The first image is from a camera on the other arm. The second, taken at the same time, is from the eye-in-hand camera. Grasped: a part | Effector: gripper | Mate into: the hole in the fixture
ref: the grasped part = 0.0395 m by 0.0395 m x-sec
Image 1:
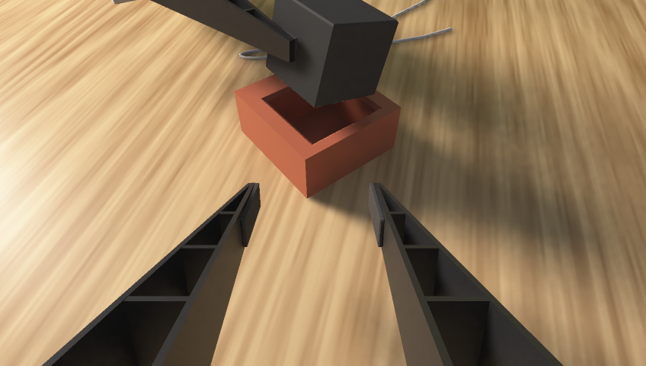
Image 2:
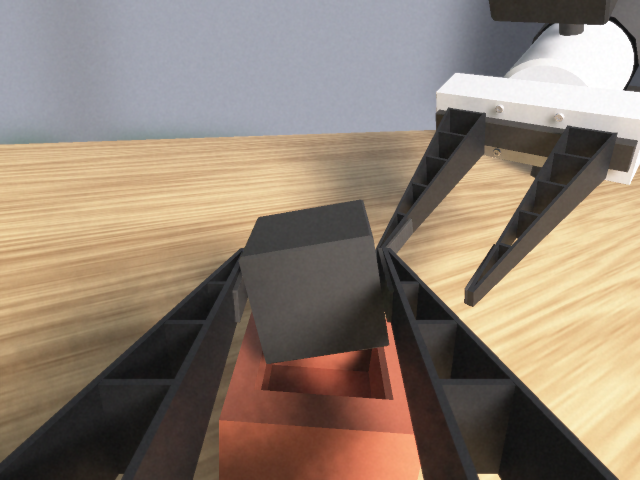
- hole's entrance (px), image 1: (320, 103)
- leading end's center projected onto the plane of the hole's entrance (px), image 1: (320, 102)
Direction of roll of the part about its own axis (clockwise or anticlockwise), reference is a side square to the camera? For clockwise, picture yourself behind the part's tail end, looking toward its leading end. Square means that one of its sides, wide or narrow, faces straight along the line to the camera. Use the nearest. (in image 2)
clockwise
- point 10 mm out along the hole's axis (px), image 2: (327, 329)
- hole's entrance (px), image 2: (324, 353)
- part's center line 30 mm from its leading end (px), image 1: (334, 21)
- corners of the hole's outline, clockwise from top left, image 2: (274, 319), (375, 327), (386, 395), (261, 385)
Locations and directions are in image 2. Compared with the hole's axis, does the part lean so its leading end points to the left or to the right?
right
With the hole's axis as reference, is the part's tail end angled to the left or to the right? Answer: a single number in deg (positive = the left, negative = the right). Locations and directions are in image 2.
15
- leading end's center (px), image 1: (320, 81)
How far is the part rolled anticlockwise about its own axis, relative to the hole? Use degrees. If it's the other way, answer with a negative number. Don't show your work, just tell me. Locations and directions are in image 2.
0
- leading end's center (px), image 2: (327, 324)
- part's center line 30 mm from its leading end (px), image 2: (311, 246)
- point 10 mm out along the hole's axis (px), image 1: (320, 87)
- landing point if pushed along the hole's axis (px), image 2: (324, 354)
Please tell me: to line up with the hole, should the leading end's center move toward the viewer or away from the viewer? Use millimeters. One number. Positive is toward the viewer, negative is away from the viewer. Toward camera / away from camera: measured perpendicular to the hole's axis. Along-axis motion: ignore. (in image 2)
-0.6
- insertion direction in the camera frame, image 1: [0.00, 0.66, 0.75]
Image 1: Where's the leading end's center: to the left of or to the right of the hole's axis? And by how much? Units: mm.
left, 0.3 mm
